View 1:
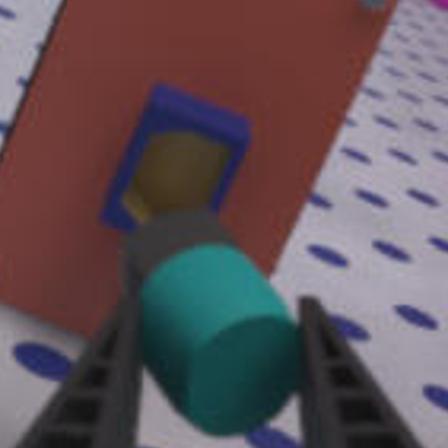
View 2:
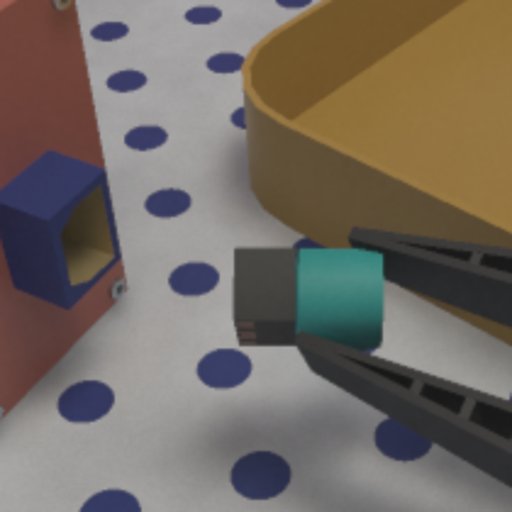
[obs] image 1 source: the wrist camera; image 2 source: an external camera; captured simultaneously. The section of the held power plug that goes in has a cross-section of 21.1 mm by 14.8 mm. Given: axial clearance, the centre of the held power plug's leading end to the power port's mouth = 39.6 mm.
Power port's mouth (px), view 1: (173, 183)
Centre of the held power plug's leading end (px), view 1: (161, 269)
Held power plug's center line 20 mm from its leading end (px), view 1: (214, 338)
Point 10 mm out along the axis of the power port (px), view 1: (171, 201)
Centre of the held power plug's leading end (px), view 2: (237, 300)
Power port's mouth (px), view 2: (87, 240)
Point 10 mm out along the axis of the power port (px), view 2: (123, 254)
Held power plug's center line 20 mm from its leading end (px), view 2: (331, 300)
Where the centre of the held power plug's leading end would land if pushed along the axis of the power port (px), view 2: (87, 244)
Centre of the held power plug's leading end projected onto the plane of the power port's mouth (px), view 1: (171, 188)
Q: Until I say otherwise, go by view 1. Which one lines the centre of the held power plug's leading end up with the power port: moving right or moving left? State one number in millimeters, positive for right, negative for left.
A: 0.3
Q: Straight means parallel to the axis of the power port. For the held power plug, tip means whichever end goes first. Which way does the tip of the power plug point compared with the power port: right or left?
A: Left
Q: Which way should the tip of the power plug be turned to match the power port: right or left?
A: Right
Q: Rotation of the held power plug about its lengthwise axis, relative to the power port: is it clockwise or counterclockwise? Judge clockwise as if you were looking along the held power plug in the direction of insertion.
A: Counterclockwise
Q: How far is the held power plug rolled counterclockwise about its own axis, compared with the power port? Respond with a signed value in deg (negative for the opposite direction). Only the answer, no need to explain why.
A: 23
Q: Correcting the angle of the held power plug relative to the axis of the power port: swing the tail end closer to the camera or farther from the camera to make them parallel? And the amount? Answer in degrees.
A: 9° closer
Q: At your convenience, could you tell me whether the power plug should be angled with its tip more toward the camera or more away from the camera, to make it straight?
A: Away
